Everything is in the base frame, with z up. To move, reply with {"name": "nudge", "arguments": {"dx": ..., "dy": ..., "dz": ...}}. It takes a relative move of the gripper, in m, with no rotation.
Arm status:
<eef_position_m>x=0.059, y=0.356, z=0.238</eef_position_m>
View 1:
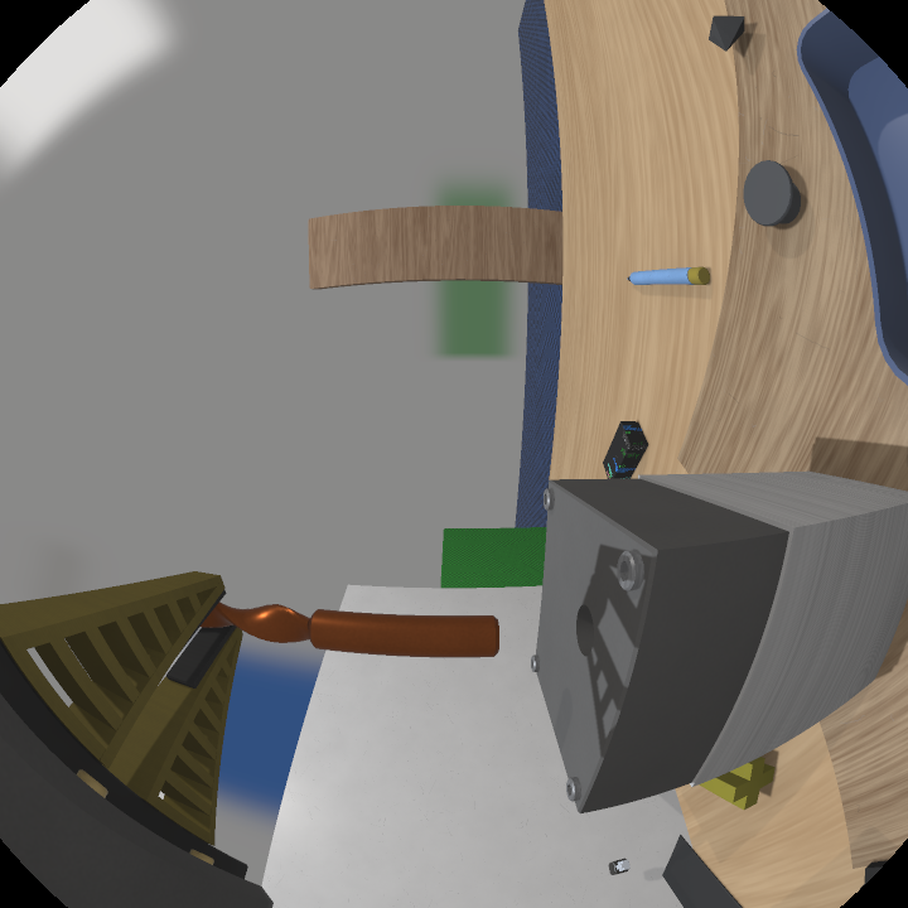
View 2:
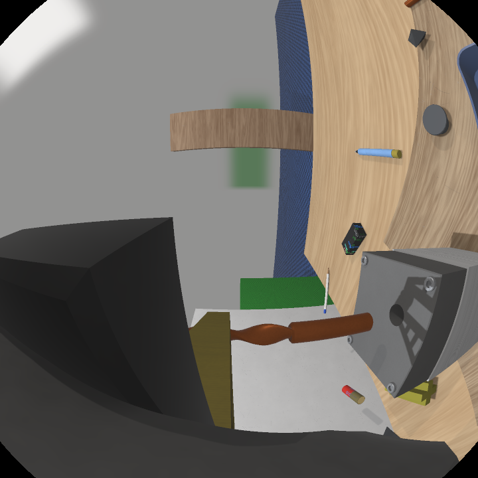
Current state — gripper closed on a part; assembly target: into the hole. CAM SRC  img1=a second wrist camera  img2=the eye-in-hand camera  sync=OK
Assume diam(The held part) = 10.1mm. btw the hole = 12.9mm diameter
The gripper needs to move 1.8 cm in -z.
{"name": "nudge", "arguments": {"dx": 0.000, "dy": 0.000, "dz": -0.018}}
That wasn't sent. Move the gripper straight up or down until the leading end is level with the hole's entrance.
{"name": "nudge", "arguments": {"dx": 0.000, "dy": 0.000, "dz": -0.021}}
